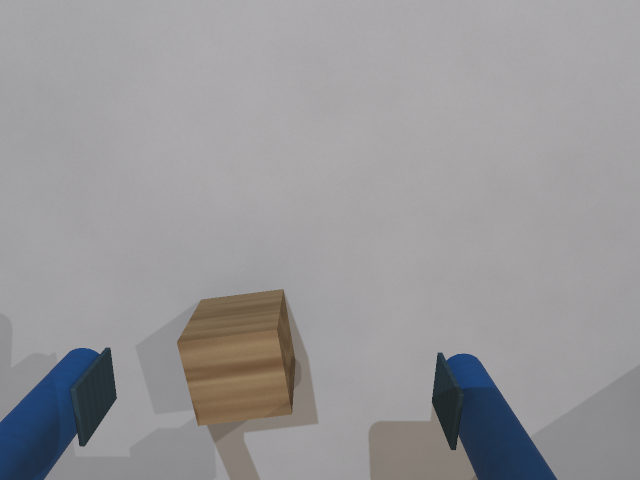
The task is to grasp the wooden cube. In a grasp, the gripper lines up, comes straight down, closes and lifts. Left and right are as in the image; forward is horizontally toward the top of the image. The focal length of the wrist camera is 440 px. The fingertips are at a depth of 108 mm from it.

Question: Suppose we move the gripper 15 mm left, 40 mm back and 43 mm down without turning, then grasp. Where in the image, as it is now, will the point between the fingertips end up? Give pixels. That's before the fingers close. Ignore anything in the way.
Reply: [247, 401]

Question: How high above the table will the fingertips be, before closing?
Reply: 12 mm

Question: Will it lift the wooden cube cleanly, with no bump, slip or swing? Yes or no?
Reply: No

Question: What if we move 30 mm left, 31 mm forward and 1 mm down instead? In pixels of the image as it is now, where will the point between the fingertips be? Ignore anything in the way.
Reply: [136, 255]

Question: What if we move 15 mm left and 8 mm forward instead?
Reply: [210, 347]

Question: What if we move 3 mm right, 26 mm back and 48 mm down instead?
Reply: [295, 359]

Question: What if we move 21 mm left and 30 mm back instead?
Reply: [200, 473]

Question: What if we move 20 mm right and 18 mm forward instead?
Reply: [358, 306]

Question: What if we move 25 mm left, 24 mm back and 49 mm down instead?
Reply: [218, 353]
